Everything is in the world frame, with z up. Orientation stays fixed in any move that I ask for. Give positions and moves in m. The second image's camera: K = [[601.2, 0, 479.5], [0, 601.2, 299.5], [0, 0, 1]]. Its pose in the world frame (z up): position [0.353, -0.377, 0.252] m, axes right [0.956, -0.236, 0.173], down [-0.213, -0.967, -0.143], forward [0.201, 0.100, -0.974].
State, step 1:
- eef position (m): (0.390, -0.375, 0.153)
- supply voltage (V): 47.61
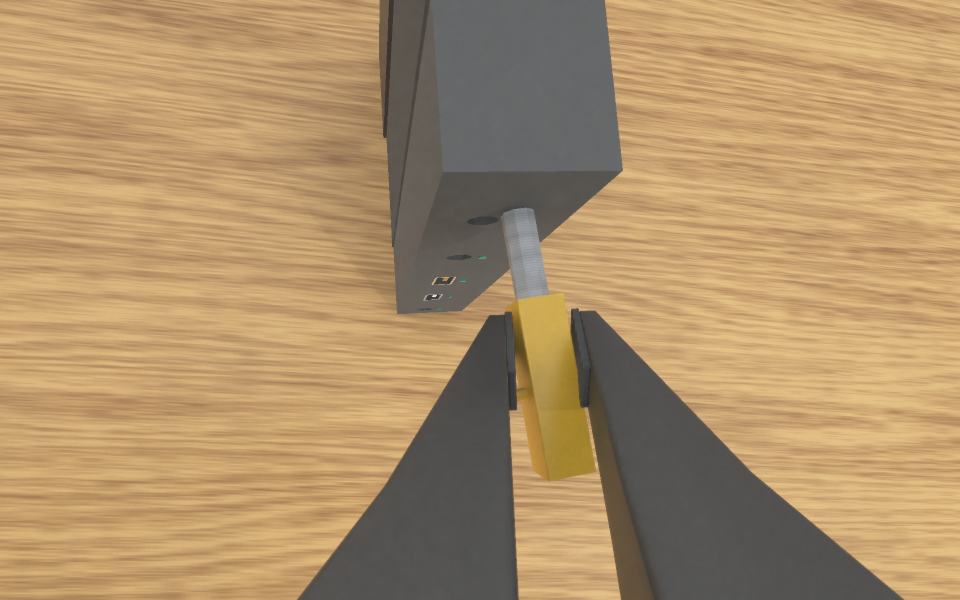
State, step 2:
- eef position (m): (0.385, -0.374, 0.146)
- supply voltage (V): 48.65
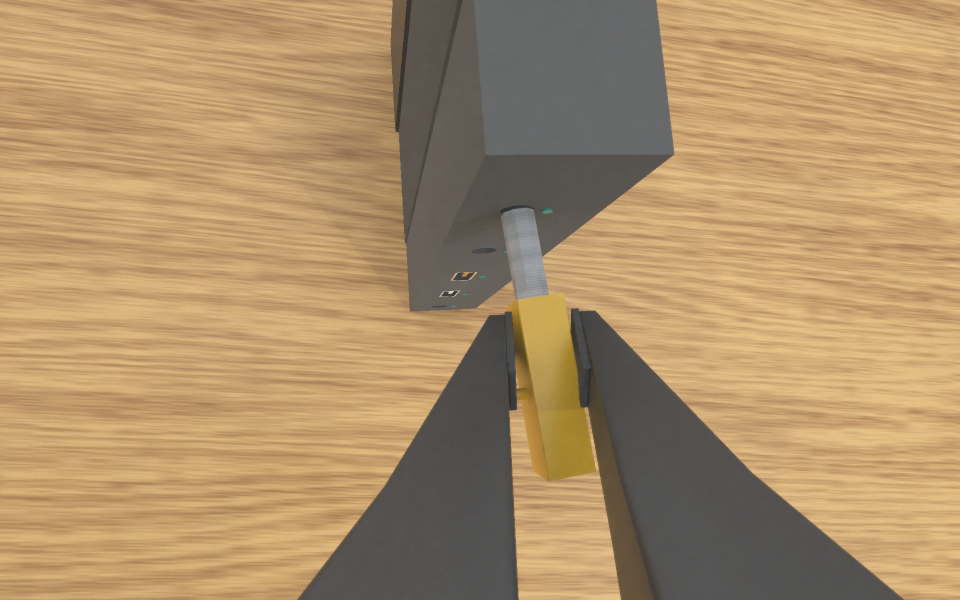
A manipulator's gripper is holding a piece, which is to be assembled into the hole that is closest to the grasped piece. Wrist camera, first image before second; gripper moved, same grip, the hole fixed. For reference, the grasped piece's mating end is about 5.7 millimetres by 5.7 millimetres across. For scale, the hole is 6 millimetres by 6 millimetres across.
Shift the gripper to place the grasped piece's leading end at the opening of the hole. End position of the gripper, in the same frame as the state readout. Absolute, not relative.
(0.385, -0.374, 0.146)
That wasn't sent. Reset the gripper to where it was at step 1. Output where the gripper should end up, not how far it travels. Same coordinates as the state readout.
(0.390, -0.375, 0.153)
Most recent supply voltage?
48.65 V
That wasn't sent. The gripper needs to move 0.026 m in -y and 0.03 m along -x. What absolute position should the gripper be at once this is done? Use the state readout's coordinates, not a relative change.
(0.355, -0.400, 0.146)
